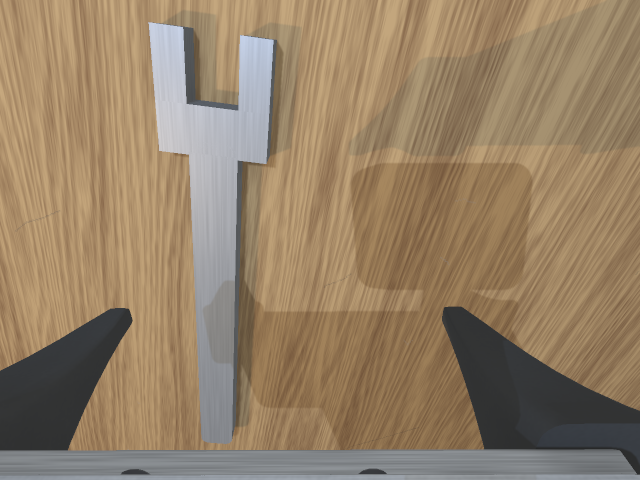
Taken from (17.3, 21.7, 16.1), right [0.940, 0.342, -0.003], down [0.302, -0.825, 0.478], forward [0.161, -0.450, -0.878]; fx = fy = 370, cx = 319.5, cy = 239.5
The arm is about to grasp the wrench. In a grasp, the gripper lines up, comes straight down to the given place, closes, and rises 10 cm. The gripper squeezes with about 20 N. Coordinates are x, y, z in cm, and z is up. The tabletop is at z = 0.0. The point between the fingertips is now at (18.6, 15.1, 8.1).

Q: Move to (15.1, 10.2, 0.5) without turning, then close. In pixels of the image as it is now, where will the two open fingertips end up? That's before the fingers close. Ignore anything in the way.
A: (116, 267) and (287, 266)

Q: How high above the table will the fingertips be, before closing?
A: 0.5 cm

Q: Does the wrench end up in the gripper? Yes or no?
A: Yes
